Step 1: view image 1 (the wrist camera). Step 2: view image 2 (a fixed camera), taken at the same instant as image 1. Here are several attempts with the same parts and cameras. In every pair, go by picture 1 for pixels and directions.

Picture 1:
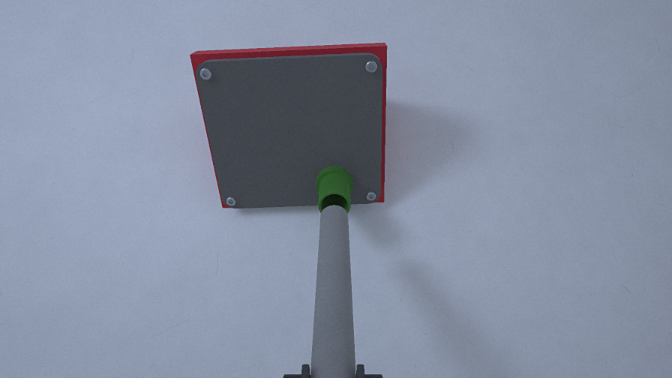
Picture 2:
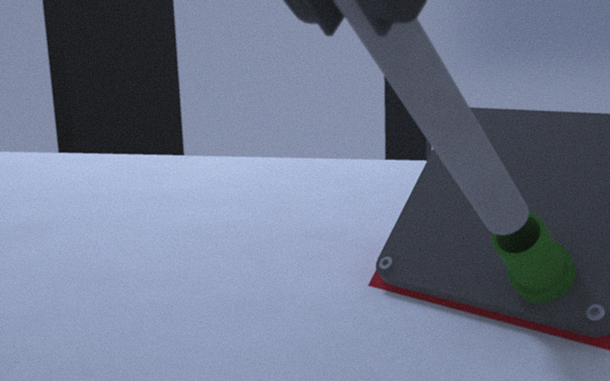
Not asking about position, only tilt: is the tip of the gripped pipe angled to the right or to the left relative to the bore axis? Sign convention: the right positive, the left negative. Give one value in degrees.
0
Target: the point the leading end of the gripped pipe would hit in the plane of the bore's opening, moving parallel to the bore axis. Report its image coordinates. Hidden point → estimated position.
(334, 206)

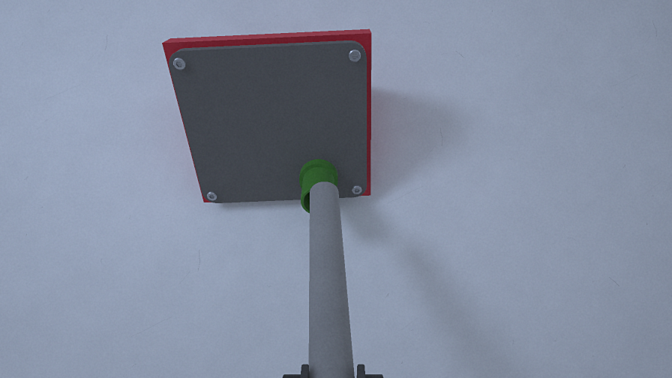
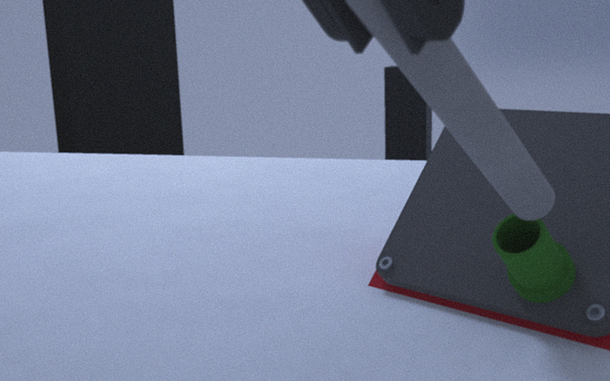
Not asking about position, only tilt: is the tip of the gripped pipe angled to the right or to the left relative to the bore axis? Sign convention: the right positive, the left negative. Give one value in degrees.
-2
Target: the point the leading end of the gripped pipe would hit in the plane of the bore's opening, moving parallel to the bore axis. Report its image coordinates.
(324, 186)

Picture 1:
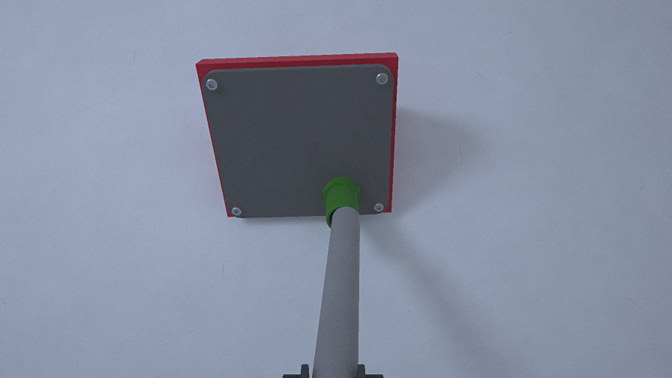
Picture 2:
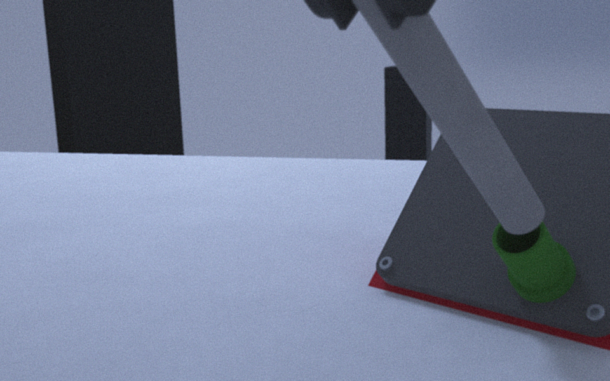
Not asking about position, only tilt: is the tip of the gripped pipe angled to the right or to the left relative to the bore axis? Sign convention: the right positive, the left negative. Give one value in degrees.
+3
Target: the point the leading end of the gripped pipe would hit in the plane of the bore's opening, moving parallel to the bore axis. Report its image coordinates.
(346, 213)

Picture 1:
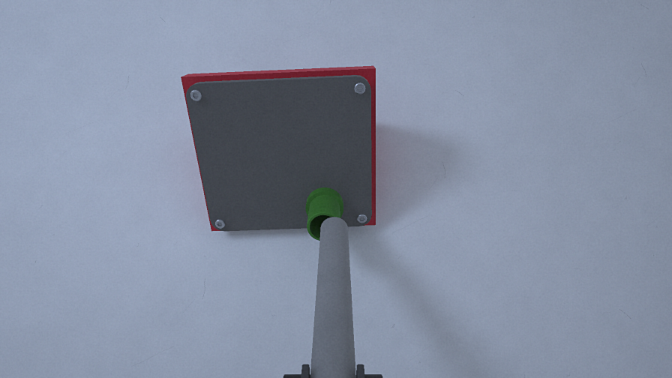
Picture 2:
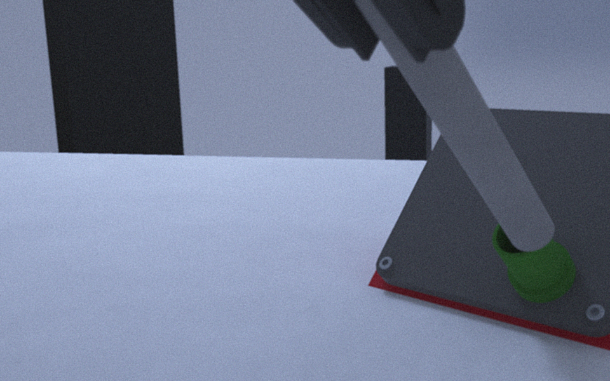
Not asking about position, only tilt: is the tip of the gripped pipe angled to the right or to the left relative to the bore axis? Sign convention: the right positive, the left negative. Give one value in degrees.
0
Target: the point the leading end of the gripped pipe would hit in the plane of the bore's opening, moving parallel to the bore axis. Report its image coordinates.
(334, 226)
